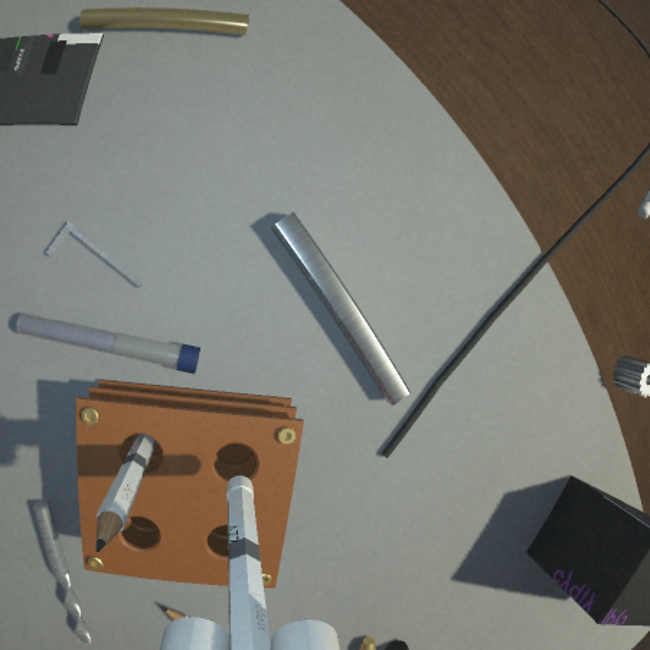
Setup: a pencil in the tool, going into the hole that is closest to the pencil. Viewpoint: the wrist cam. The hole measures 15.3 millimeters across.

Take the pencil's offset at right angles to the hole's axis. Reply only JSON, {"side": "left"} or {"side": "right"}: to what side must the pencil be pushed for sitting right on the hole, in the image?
{"side": "left"}
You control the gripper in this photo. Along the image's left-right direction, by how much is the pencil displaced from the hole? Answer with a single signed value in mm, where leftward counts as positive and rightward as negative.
-1.0 mm
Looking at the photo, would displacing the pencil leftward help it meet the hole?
Yes
